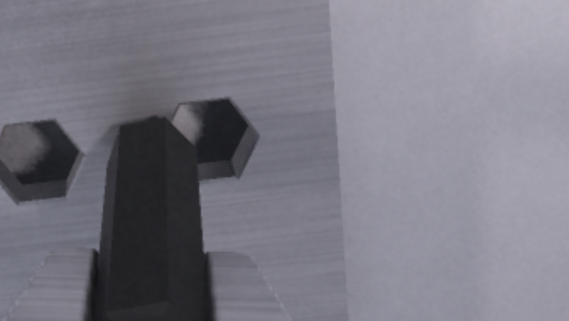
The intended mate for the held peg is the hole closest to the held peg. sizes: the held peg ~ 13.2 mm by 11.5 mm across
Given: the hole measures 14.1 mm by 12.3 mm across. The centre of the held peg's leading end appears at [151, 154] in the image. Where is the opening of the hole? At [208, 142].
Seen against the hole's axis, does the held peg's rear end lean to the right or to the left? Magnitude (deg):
3.4° left
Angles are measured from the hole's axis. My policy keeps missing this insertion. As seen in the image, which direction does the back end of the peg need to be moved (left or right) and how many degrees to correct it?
Right, 3.4 degrees
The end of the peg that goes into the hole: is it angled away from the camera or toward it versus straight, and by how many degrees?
Toward the camera, 3.6°
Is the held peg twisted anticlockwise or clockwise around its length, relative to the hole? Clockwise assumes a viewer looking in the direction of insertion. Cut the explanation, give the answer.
Anticlockwise
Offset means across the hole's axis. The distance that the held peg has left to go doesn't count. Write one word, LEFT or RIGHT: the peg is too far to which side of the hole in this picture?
LEFT
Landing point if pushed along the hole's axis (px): [150, 147]
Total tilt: 4.9°
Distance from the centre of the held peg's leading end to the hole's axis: 8.6 mm
